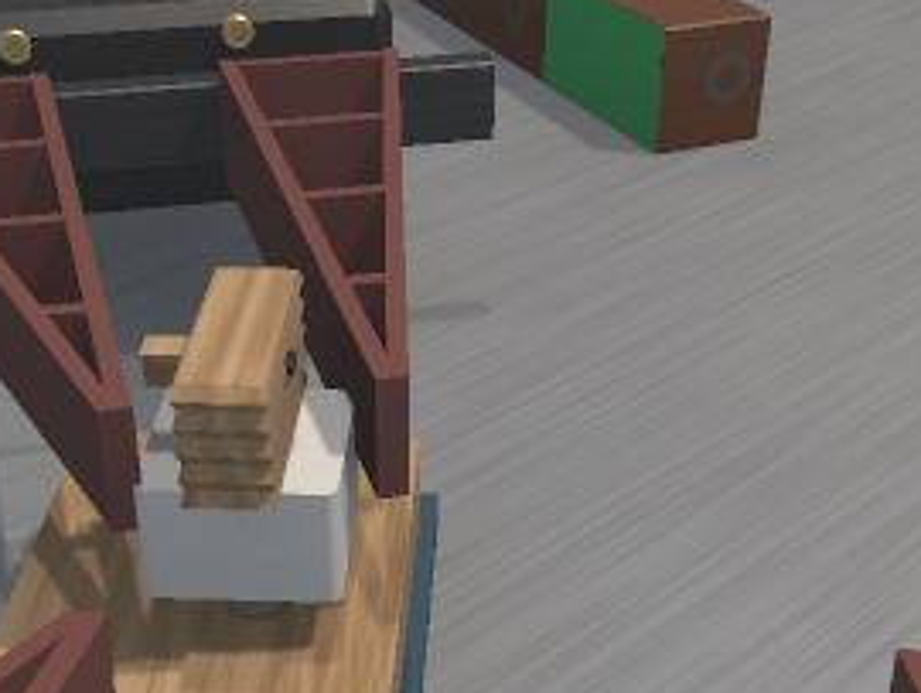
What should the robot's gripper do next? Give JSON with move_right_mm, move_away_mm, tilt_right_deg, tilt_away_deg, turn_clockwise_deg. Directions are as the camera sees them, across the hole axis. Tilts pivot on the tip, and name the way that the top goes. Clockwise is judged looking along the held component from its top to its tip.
{"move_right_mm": 0.0, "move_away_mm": 0.1, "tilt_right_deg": 0, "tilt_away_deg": 0, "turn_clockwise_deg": 0}
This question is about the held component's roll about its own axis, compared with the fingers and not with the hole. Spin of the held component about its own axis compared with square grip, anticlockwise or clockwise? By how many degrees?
clockwise, 18°
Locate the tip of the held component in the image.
(260, 585)
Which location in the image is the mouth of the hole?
(260, 587)
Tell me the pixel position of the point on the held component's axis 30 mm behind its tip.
(241, 351)
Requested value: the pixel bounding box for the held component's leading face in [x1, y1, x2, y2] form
[226, 557, 292, 613]
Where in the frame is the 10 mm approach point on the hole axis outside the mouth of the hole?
(255, 515)
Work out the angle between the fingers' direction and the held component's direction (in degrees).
90°
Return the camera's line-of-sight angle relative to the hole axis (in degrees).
57°
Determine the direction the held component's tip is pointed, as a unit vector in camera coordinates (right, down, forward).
[0.00, 0.77, 0.64]
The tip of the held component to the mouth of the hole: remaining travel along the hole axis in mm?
0.4 mm
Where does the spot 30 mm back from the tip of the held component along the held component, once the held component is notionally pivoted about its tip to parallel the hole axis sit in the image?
(242, 351)
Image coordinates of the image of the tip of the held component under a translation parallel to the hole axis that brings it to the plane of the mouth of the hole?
(260, 587)
